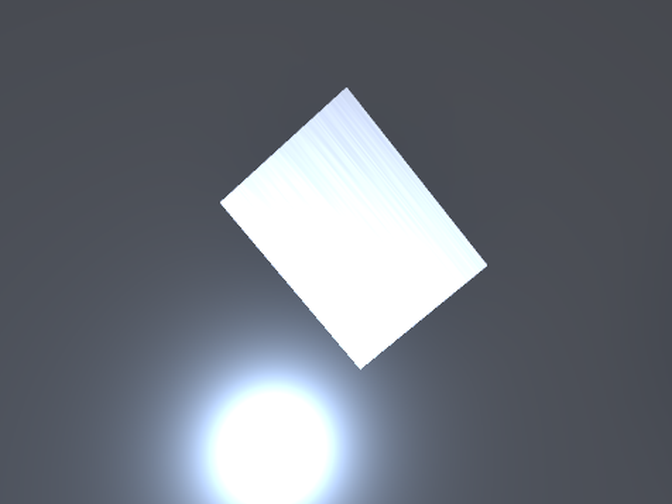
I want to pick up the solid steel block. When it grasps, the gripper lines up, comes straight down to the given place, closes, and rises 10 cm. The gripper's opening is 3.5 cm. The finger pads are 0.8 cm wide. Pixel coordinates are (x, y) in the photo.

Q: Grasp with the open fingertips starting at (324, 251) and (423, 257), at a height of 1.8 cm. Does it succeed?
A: No.
